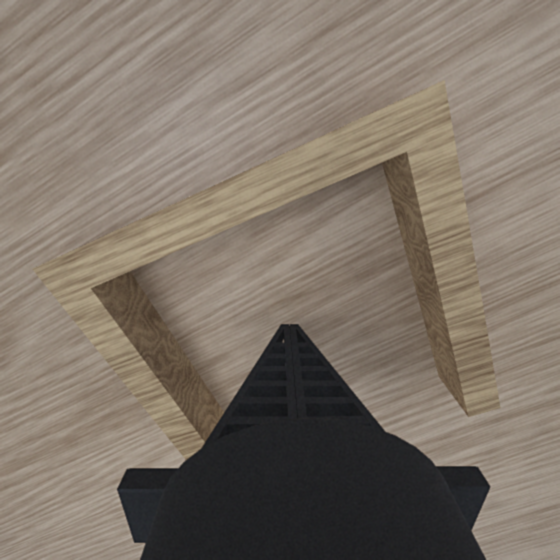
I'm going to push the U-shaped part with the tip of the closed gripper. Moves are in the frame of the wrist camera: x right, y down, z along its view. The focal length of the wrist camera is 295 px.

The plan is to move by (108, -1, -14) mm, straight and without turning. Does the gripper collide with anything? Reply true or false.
true

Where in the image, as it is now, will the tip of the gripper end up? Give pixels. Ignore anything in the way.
(514, 331)

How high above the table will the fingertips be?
25 mm

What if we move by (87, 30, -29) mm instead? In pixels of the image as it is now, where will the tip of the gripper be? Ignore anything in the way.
(492, 409)

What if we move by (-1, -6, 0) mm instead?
(287, 318)
